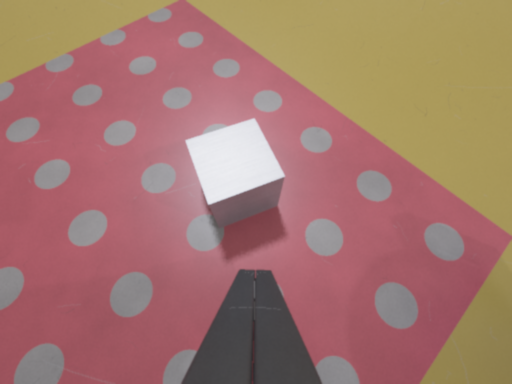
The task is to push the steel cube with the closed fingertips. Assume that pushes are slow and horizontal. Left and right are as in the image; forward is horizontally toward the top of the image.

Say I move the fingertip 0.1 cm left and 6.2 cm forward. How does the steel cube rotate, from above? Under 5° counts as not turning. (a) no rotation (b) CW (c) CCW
c

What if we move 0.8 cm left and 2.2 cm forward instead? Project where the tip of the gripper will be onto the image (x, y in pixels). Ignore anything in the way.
(238, 236)

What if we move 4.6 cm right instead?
(352, 283)

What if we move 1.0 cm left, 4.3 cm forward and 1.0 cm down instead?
(237, 206)

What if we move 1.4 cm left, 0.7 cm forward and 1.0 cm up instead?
(224, 263)

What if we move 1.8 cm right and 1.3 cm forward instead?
(291, 254)
